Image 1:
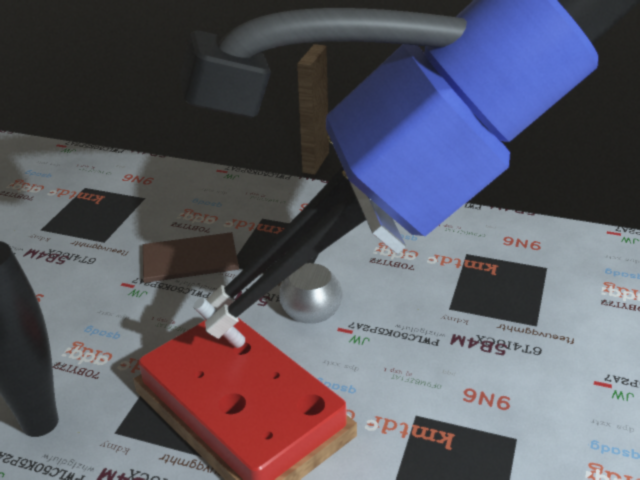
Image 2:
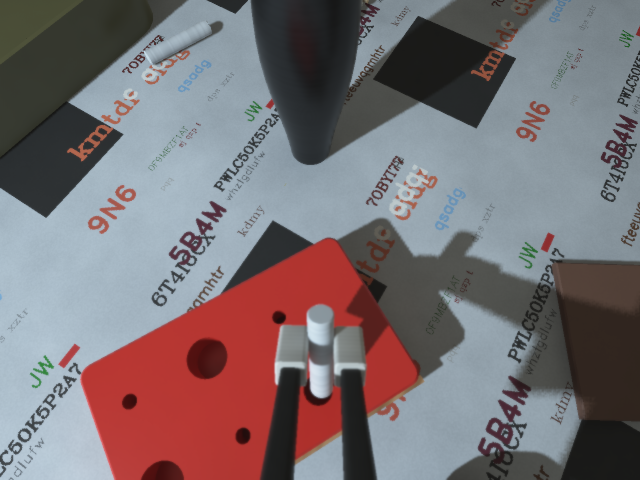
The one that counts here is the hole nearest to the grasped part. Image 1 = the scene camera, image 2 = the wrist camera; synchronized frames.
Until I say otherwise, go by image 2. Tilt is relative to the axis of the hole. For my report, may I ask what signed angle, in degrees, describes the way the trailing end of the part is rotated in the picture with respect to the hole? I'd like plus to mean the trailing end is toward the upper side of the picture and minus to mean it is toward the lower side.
+30°
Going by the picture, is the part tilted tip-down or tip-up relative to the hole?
tip-down
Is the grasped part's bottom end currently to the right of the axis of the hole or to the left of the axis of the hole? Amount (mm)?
1.2 mm right
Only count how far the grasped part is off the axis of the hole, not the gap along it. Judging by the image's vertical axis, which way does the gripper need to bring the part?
Down
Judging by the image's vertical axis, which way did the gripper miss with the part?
Up
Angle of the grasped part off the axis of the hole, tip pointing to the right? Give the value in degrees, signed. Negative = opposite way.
1
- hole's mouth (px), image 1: x=241, y=348
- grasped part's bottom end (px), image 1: x=239, y=342
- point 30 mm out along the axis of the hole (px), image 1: x=236, y=307
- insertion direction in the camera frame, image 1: [0.03, 0.81, 0.59]
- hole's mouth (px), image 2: x=318, y=389
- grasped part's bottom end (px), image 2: x=321, y=387
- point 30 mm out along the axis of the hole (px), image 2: x=318, y=388
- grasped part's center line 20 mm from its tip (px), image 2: x=321, y=352
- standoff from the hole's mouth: 3.5 mm
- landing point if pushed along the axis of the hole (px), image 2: x=321, y=388
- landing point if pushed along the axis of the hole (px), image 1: x=240, y=347
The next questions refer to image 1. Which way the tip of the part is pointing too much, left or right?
It points too much to the right.
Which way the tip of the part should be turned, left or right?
It should be turned to the left.
